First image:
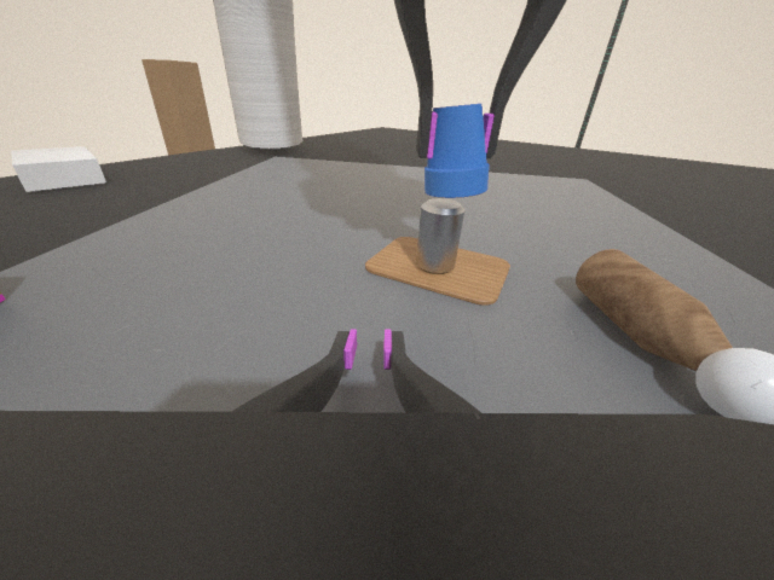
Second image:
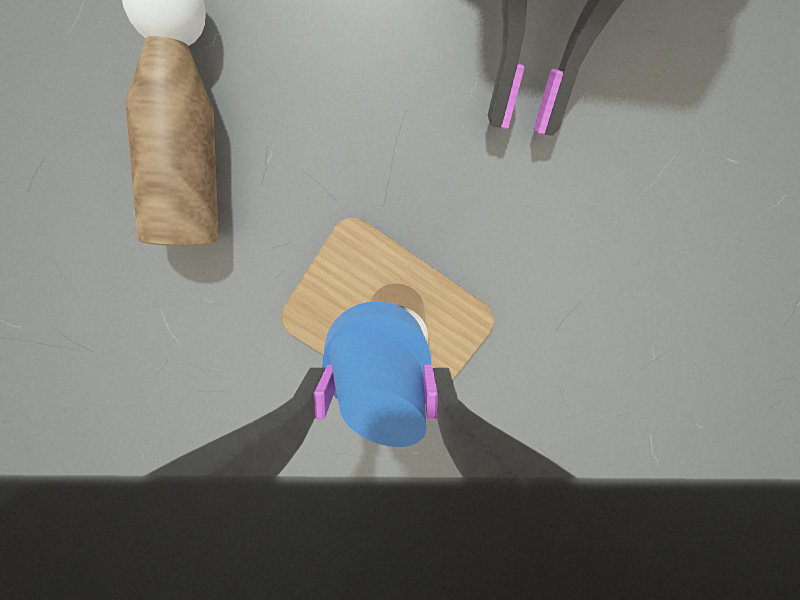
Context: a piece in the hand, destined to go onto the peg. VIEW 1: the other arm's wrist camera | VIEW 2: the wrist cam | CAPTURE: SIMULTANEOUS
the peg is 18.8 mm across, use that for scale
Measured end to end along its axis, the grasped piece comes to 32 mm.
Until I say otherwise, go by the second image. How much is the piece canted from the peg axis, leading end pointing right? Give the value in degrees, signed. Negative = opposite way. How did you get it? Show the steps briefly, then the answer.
Leading end at (375,348)
30 mm back along its center line: (383,413)
If it were straight, that would be at (364,404)
The difference has a component of 20.4 px right
At about 5.17 px/mm, that's 20.4 / 5.17 = 3.9 mm
Its tail end leans asin(3.9 / 30) = 7° that way, so its leading end points left
Final answer: -7

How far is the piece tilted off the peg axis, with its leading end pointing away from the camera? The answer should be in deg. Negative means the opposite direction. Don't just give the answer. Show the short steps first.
Leading end at (375,348)
30 mm back along its center line: (383,413)
If it were straight, that would be at (364,404)
The difference has a component of 7.4 px away from the camera
At about 4.65 px/mm, that's 7.4 / 4.65 = 1.6 mm
Its tail end leans asin(1.6 / 30) = 3° that way, so its leading end points towards the camera
Final answer: -3

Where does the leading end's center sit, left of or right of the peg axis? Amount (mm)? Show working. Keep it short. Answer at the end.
Leading end at (375,348), peg at (393,340)
Gap along the axis ≈ 5.5 mm
Pushed straight on, it lands at (376,341)
Its miss has a component of 16.5 px left
Scale that way ≈ 3.71 px/mm
Offset = 16.5 / 3.71 = 4.4 mm
Final answer: Left, 4.4 mm

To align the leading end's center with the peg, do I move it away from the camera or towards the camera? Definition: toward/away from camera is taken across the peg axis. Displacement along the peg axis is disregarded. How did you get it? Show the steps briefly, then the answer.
The second image: leading end at (375,348), peg at (393,340)
The first image: leading end at (455,190), peg at (443,203)
Let g be the gap along the axis, d the offset away from the second image's camera, and s the offset to the right in the second image
s ≈ -4.5 mm
In the second image it looks 2.4 mm out along the axis: 0.34 g + 0.94 d + 0.05 s = 2.4
In the first image it looks 5.7 mm out along the axis: 0.96 g + 0.28 d - 0.05 s = 5.7
Solving: g = 5.5 mm, d = 0.8 mm
Final answer: Towards
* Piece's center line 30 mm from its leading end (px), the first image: (456,110)
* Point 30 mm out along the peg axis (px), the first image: (454,126)
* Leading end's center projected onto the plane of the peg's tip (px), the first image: (453,203)
